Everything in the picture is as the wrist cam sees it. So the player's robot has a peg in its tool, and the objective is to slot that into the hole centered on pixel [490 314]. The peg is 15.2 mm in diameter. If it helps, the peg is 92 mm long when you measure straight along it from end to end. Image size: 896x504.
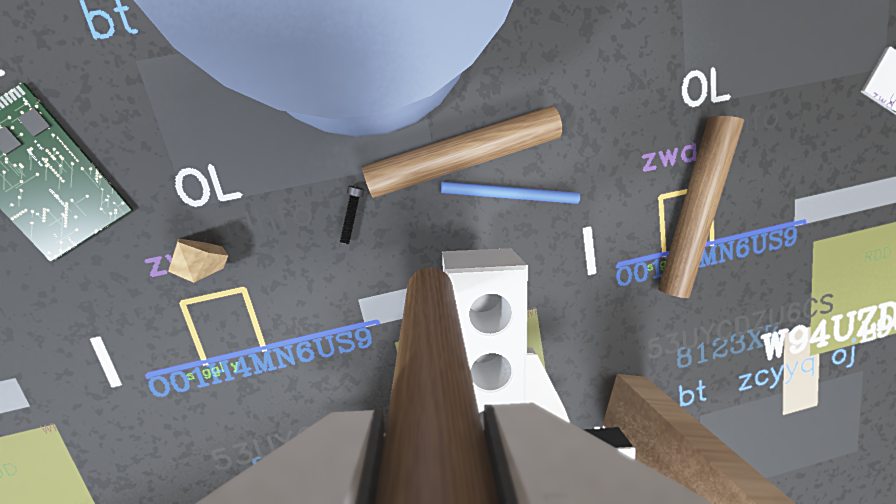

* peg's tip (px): (430, 289)
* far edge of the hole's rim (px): (495, 333)
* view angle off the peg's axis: 19°
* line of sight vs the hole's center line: 24°
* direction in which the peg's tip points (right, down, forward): [-0.05, -0.23, 0.97]
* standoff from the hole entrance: 8.5 mm
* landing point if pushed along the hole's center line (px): (429, 281)

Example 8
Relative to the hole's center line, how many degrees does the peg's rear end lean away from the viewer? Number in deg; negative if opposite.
0

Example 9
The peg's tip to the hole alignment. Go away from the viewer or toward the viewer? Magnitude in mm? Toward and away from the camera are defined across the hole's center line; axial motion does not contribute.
away, 17.5 mm

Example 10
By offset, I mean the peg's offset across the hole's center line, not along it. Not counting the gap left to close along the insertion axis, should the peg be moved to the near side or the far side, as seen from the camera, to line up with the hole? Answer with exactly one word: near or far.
far

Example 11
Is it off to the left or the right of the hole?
left
